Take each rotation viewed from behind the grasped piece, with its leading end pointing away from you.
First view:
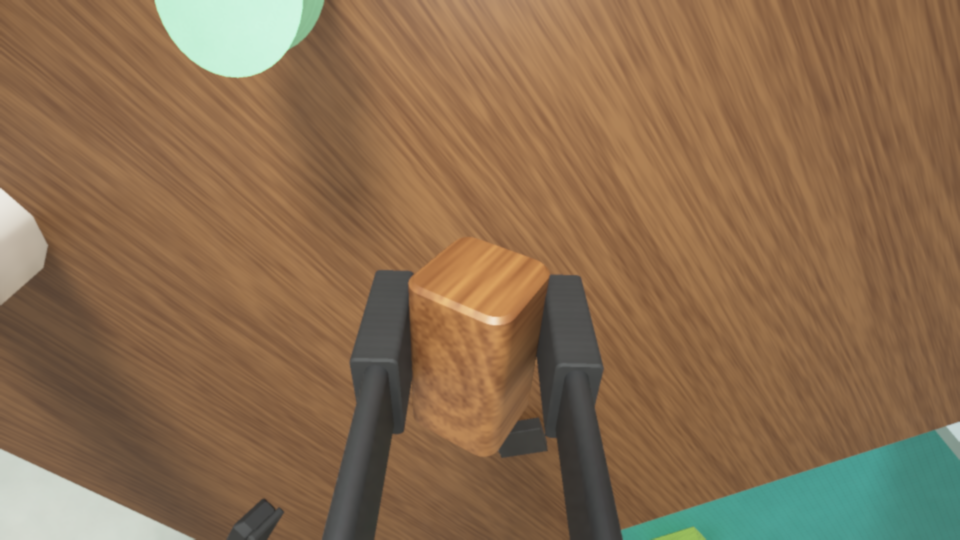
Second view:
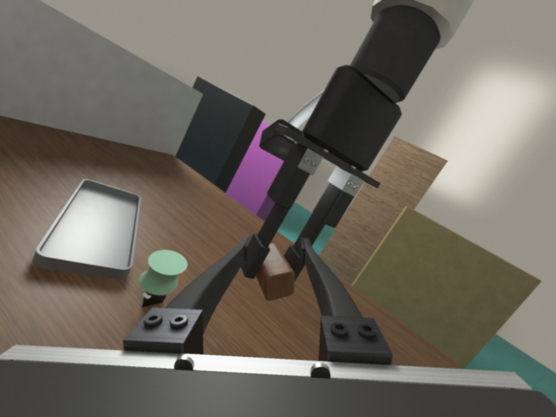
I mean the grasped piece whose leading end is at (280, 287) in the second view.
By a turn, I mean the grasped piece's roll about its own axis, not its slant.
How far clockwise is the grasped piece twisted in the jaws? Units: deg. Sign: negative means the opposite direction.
30
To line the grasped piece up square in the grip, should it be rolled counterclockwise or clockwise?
Counterclockwise
